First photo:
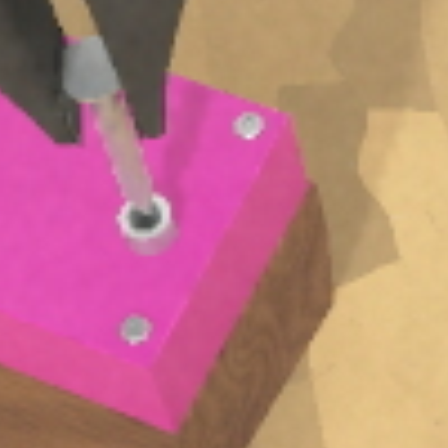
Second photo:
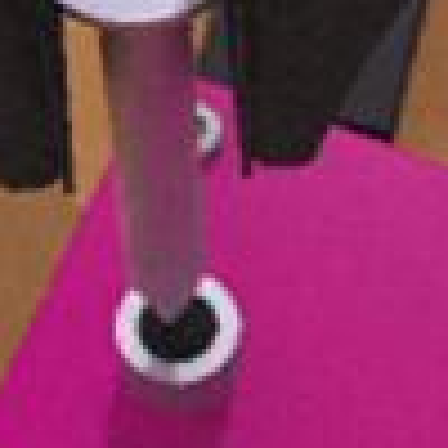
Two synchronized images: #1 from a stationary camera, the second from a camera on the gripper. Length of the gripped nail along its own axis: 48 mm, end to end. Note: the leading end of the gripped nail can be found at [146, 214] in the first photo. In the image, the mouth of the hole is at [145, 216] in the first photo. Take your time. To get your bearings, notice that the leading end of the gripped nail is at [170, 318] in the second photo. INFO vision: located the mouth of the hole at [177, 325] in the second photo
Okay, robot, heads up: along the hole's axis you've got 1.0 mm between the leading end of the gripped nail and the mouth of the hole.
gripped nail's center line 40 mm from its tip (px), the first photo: [103, 94]
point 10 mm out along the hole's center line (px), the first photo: [134, 187]
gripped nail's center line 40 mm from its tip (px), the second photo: [143, 16]
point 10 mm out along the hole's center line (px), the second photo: [172, 265]
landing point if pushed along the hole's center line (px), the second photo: [170, 323]
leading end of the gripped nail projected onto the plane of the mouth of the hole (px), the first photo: [147, 216]
